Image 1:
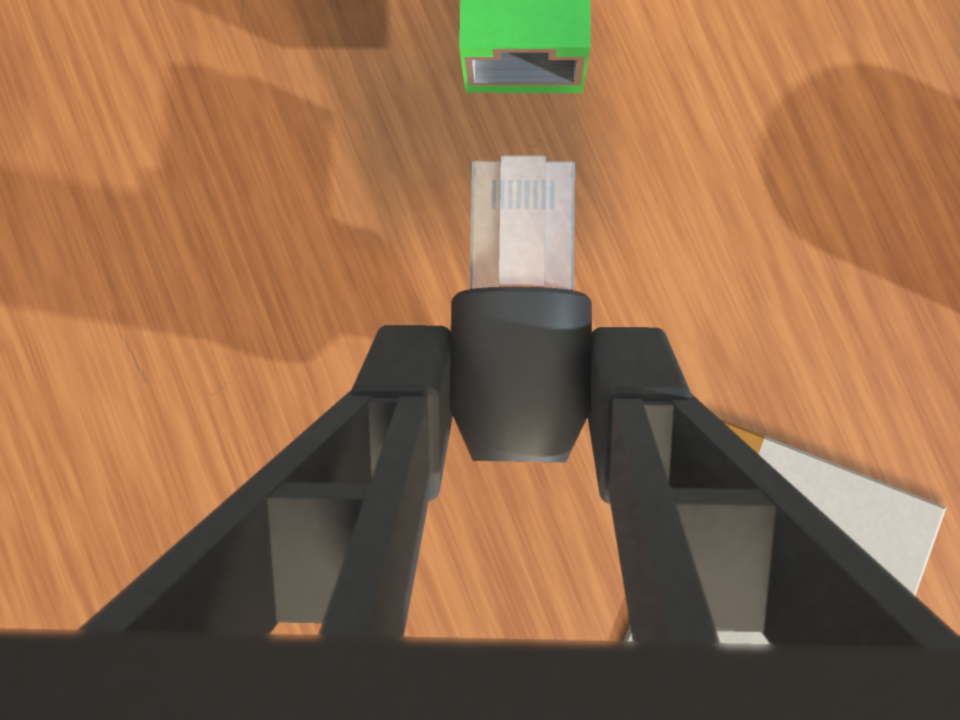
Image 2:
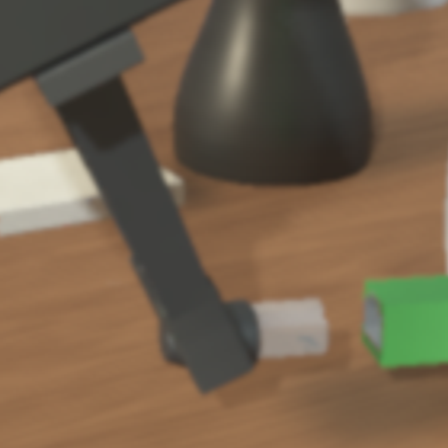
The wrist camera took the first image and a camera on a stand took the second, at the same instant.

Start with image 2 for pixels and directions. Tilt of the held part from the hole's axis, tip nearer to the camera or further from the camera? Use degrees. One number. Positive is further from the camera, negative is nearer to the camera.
0

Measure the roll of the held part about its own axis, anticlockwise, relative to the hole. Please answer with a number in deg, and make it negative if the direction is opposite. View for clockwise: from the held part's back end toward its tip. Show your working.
Across its tip, its midline runs from (319, 346) to (321, 308)
Matched to the hole, that would run from (319, 346) to (321, 308)
So it's rolled about 0°
Answer: 0
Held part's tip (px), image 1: (523, 168)
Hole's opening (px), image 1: (524, 71)
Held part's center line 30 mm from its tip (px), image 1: (519, 426)
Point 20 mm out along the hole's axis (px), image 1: (522, 238)
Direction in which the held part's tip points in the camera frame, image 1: [0.02, -0.99, 0.10]
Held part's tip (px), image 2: (320, 327)
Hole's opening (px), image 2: (372, 323)
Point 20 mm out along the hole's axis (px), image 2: (282, 329)
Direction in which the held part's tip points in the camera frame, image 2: [0.96, -0.10, 0.26]
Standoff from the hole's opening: 11.6 mm
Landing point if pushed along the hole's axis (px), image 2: (372, 323)
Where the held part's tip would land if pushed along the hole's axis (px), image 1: (524, 71)
